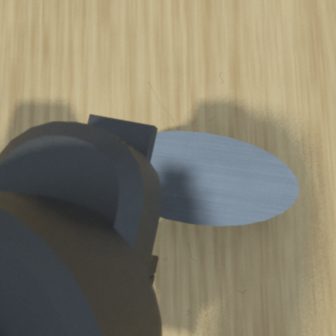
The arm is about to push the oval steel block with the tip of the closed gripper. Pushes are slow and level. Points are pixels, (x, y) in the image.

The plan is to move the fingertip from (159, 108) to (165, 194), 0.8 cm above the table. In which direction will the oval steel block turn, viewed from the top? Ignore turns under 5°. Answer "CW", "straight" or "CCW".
CCW
